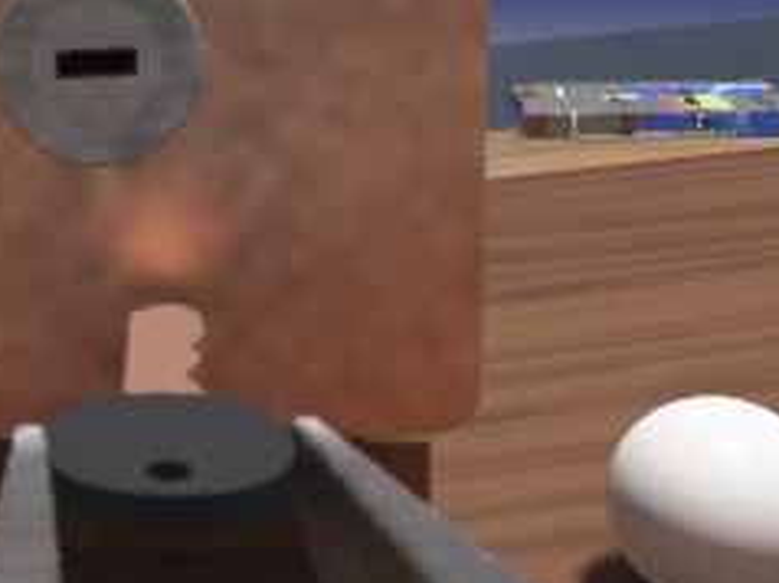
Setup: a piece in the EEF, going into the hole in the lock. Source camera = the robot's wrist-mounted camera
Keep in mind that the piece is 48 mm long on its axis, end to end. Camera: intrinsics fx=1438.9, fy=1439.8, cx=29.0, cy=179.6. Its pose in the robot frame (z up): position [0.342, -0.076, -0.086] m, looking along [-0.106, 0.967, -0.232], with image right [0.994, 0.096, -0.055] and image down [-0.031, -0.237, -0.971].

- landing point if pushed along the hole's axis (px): [169, 303]

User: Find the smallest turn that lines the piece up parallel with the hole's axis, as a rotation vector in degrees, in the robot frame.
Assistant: [0, 0, 0]

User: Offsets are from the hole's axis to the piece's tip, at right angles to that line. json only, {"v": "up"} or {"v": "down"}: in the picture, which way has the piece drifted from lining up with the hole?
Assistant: {"v": "down"}
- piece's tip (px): [169, 316]

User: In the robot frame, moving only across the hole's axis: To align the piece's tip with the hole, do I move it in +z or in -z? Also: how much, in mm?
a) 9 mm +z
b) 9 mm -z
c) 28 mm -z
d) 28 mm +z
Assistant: d
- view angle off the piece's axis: 19°
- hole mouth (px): [96, 63]
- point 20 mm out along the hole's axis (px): [85, 95]
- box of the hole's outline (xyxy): [54, 47, 137, 78]
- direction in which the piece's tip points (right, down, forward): [0.10, -0.24, 0.97]

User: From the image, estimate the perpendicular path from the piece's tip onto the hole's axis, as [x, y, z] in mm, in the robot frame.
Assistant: [-7.2, 0.0, 28.4]
